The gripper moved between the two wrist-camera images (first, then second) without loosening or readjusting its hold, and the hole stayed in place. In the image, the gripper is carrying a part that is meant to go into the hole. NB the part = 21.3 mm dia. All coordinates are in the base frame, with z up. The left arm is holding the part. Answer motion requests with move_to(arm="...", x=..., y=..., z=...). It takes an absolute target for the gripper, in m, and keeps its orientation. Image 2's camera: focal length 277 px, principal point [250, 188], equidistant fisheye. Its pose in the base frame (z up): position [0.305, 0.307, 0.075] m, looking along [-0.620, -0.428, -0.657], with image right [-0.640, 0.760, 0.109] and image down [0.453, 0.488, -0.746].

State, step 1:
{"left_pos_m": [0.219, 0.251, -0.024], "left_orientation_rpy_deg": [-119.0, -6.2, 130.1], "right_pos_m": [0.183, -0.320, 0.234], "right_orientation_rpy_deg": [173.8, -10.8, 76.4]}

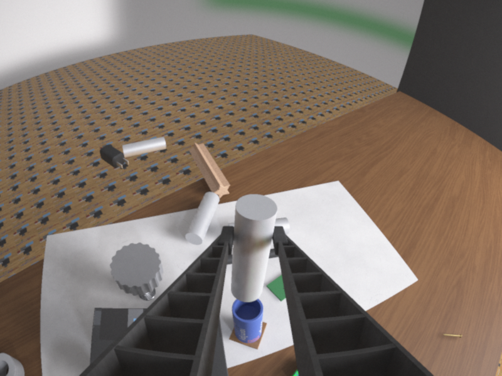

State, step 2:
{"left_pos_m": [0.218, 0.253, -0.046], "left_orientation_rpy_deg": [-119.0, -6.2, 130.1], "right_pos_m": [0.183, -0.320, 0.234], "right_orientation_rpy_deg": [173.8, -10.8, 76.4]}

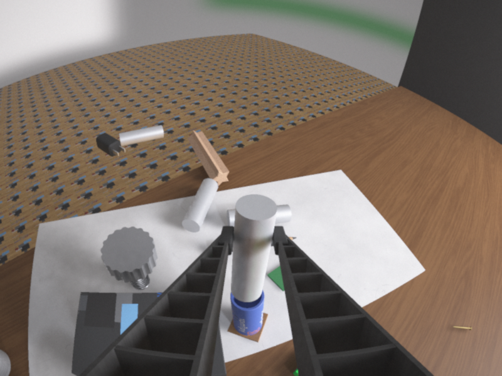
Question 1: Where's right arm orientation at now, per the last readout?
[173.8, -10.8, 76.4]
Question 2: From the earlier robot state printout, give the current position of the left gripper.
[0.218, 0.253, -0.046]
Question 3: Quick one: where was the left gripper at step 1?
[0.219, 0.251, -0.024]
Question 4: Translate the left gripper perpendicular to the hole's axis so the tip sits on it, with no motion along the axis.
move_to(arm="left", x=0.213, y=0.250, z=-0.046)
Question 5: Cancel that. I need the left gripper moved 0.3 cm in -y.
move_to(arm="left", x=0.218, y=0.250, z=-0.046)
